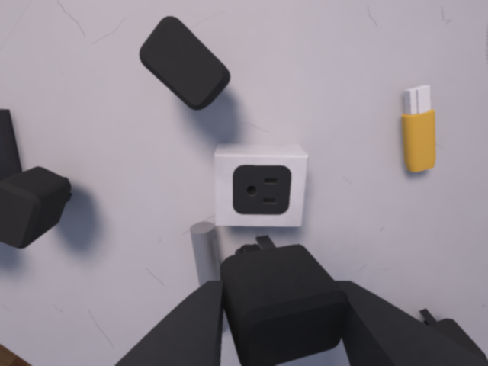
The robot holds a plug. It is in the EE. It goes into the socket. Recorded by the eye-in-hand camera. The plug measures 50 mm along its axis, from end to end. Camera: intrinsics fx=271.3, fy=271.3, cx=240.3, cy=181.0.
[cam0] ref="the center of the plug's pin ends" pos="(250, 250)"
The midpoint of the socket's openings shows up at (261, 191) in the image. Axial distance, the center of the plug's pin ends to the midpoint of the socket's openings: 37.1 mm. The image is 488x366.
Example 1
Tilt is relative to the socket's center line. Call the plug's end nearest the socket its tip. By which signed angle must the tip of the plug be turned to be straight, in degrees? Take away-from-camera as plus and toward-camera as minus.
+3°
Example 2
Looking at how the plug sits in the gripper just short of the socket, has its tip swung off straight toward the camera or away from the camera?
Its tip has swung 3° toward the camera.
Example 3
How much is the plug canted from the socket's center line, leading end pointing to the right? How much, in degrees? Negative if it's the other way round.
-16
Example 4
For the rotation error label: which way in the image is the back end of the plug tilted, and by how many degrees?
Right, 16°
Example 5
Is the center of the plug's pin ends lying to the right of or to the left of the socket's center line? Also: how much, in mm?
9.4 mm left
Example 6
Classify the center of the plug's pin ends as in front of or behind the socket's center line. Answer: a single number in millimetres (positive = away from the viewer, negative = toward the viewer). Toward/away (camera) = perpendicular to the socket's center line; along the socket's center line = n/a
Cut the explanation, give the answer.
15.0
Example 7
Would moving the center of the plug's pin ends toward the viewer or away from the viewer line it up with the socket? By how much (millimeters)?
15.0 mm toward
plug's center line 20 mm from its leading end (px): (265, 276)
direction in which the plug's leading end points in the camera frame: [-0.27, -0.33, 0.90]
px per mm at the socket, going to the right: 1.7
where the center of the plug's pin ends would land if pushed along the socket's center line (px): (248, 215)
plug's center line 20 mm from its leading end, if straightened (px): (252, 277)
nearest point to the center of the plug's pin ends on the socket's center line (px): (267, 220)
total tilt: 16°
